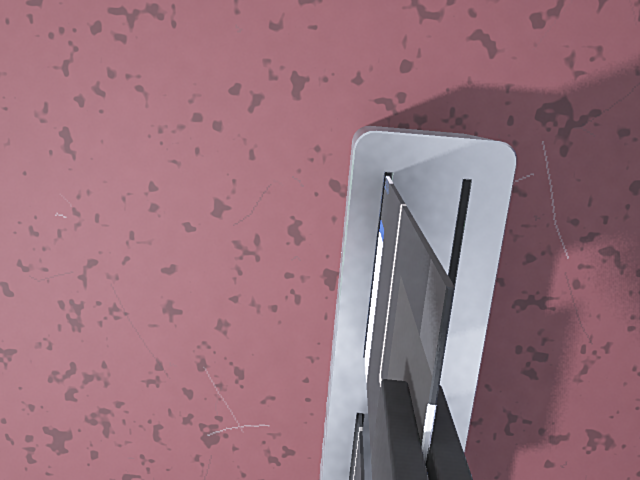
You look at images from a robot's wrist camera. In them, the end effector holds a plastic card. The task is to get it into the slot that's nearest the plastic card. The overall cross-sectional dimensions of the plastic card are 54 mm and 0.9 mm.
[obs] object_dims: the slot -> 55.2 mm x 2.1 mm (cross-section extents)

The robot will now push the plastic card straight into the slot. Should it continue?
Yes. It's lined up and straight, so slide it straight in.
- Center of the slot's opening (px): x=377, y=269
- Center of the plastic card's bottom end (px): x=376, y=271
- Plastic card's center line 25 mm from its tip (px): x=382, y=305
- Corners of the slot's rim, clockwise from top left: x=384, y=173, x=392, y=173, x=370, y=356, x=363, y=356
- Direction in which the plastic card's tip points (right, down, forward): [0.06, -0.24, 0.97]
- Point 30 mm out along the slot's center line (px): x=384, y=311
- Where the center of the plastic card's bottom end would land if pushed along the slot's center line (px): x=376, y=270
